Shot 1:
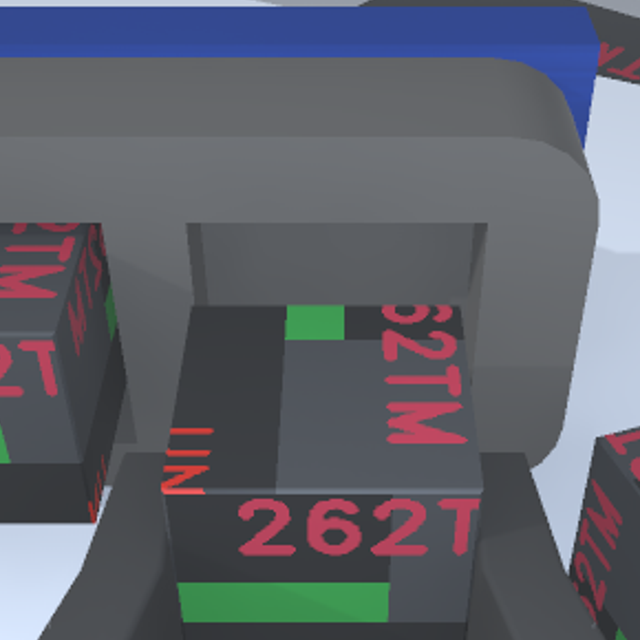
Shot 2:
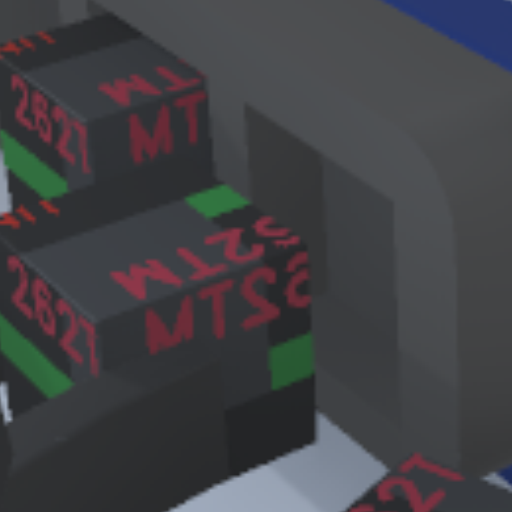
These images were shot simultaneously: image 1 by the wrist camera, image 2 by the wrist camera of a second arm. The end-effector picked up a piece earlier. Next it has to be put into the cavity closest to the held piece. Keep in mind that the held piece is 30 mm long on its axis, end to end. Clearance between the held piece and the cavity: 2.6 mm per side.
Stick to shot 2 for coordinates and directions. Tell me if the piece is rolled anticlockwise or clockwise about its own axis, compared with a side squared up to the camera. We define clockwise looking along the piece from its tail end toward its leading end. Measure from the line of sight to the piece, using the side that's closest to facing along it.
Clockwise
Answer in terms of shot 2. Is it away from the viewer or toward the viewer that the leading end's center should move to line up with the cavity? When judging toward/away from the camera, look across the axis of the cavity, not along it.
Toward
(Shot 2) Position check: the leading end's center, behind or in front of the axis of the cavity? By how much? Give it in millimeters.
1.9 mm behind
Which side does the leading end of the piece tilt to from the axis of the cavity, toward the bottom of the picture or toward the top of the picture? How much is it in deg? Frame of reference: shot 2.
0°
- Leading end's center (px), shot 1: (327, 405)
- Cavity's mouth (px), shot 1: (337, 342)
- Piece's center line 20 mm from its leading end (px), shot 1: (325, 524)
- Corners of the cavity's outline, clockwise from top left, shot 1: (185, 223), (488, 223), (465, 443), (209, 443)
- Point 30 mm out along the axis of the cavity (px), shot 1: (336, 511)
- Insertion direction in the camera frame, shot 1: [0.00, -0.67, 0.74]
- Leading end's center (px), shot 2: (251, 295)
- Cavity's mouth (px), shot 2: (321, 264)
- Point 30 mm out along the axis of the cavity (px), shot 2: (127, 339)
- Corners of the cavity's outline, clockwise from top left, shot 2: (243, 101), (393, 200), (401, 431), (260, 318)
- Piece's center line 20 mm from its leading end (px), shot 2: (119, 345)
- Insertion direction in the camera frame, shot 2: [0.78, -0.31, 0.54]
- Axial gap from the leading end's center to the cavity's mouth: 10.6 mm
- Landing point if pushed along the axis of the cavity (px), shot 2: (317, 270)
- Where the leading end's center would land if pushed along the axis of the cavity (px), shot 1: (327, 351)
